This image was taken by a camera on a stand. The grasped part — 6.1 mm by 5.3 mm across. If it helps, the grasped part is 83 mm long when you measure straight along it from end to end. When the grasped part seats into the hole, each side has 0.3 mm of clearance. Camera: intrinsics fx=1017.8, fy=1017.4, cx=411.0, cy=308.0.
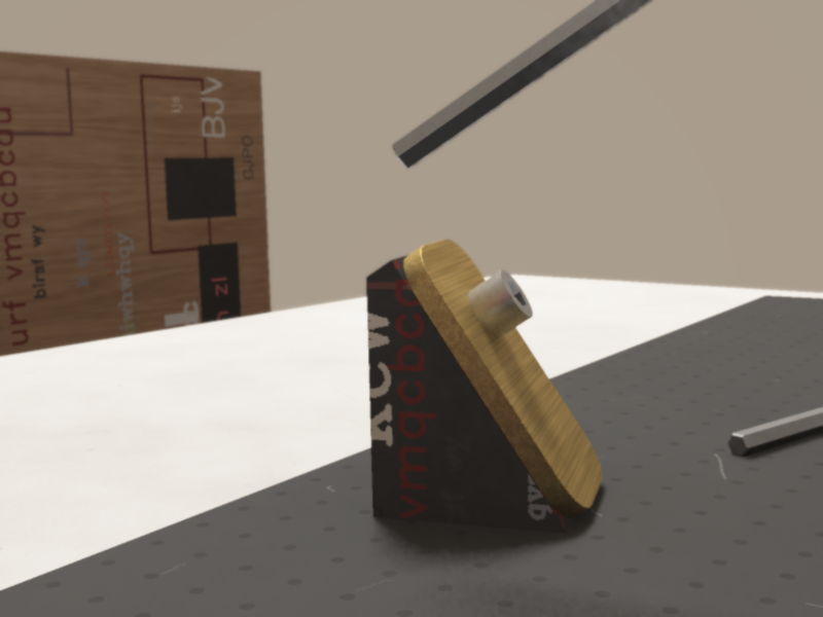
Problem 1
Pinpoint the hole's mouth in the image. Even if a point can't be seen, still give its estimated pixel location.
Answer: [517, 293]
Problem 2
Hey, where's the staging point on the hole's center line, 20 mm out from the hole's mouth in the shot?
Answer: [598, 241]
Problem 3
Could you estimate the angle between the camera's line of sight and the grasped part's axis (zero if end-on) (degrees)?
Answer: 75
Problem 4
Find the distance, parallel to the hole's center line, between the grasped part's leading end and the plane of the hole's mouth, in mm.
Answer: 1.3 mm
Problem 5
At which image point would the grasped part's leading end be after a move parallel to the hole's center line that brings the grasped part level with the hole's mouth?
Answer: [395, 161]
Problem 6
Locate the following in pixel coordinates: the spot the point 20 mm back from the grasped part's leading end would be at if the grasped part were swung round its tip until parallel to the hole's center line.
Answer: [487, 94]
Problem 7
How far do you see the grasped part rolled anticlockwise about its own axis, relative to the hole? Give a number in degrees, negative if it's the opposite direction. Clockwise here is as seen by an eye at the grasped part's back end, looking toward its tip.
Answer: 2
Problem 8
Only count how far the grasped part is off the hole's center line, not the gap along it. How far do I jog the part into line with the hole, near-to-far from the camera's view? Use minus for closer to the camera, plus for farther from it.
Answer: +21.0 mm
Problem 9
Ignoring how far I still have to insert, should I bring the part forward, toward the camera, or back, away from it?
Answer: I should bring it back.
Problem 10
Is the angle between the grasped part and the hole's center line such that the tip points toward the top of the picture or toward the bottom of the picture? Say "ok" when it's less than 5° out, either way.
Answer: ok
